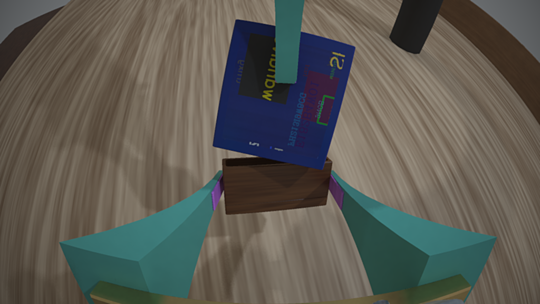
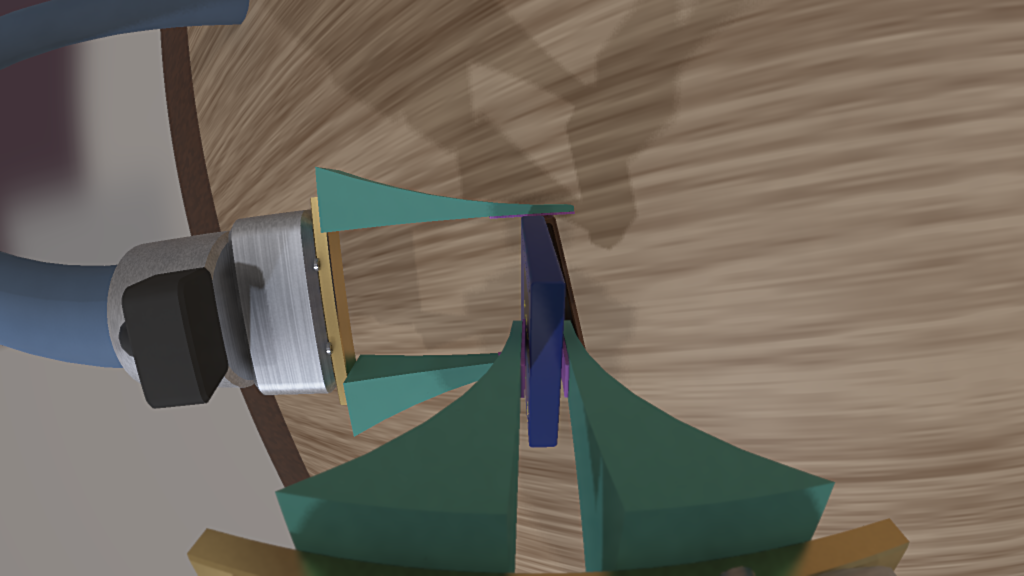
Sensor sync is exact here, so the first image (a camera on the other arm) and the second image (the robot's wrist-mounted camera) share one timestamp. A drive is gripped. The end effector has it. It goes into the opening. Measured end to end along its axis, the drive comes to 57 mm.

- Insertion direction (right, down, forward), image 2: [0.02, -0.24, 0.97]
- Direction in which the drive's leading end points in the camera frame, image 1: [-0.21, 0.92, 0.32]
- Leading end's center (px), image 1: (268, 155)
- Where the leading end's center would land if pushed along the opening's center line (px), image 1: (267, 167)
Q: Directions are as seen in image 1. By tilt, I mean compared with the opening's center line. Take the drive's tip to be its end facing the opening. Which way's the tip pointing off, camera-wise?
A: Toward the camera.
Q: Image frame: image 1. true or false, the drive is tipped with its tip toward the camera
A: true
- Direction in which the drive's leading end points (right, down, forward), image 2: [-0.02, -0.41, 0.91]
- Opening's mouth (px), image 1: (277, 160)
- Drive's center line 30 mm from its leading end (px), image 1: (282, 92)
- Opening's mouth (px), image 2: (556, 292)
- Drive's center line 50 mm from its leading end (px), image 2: (543, 360)
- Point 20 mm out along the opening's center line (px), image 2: (560, 307)
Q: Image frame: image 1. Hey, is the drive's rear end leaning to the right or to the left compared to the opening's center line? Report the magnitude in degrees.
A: Right, 11°
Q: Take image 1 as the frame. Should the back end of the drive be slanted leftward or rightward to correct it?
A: It should be slanted leftward.
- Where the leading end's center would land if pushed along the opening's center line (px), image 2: (531, 280)
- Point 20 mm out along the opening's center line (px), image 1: (279, 121)
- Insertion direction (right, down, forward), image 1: [-0.02, 0.93, 0.36]
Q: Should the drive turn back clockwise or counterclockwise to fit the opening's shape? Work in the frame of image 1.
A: counterclockwise
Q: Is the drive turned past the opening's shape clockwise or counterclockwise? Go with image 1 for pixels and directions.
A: clockwise
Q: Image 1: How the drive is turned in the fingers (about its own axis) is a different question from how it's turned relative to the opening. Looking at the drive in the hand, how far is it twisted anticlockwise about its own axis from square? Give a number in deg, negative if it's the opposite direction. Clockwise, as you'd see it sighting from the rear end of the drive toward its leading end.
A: 0
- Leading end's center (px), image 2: (532, 284)
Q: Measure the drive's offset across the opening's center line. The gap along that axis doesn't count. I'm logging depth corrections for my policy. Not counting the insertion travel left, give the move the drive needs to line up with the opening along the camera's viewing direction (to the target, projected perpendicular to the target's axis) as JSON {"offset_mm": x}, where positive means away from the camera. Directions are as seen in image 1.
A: {"offset_mm": 9}
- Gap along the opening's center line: 6 mm
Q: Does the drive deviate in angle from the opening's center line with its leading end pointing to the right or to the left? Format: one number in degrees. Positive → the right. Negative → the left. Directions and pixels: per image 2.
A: -2
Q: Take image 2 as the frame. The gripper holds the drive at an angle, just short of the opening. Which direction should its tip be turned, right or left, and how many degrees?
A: Right, 2 degrees
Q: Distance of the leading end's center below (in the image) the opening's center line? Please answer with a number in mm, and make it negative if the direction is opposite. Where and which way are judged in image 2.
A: -4
